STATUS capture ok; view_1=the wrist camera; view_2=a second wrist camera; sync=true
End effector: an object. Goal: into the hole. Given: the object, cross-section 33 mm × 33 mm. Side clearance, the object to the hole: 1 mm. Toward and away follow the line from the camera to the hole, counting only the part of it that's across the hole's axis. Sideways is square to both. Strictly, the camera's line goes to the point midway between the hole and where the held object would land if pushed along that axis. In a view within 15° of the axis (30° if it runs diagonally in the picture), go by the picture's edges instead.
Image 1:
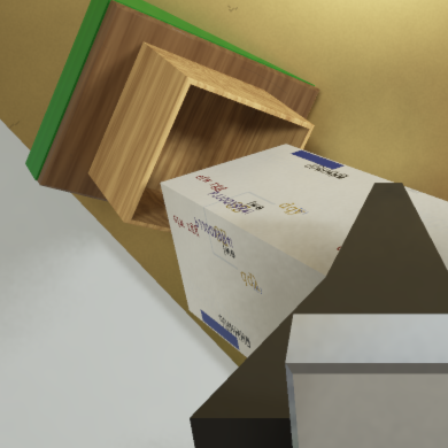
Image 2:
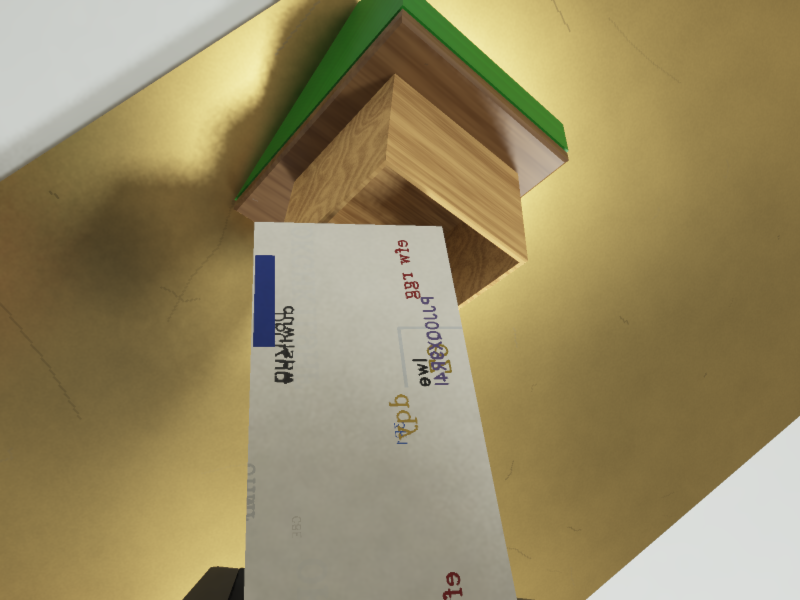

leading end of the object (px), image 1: [238, 226]
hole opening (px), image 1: [224, 172]
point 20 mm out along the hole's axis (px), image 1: [260, 206]
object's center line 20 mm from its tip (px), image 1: [279, 249]
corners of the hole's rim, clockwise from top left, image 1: [190, 83], [309, 128], [253, 247], [131, 219]
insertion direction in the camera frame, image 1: [-0.56, -0.43, 0.71]
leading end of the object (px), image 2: [343, 283]
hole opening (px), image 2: [397, 265]
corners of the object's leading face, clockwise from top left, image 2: [254, 221], [441, 226], [412, 332], [257, 333]
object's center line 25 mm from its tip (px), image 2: [351, 395]
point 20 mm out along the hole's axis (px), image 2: [392, 339]
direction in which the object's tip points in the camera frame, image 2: [-0.11, -0.79, 0.60]
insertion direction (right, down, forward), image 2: [0.05, -0.73, 0.68]
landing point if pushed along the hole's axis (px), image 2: [347, 253]
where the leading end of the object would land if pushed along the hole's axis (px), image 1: [223, 210]
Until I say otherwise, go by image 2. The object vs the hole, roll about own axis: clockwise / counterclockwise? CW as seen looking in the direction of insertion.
counterclockwise
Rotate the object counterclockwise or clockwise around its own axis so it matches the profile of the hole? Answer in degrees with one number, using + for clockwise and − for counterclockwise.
32
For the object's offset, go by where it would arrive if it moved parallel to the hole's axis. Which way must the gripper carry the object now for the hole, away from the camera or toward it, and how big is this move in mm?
Away from the camera, 1.8 mm.
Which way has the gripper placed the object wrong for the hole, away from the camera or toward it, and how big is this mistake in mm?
Toward the camera, 1.8 mm.
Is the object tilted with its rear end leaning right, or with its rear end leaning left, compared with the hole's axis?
right
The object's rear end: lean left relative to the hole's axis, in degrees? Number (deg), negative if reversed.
-10
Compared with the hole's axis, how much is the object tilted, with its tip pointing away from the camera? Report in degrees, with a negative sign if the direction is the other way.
-5
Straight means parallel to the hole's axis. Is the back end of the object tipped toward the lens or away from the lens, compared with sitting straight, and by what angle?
Away from the lens, 5°
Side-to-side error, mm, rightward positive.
-10.5 mm
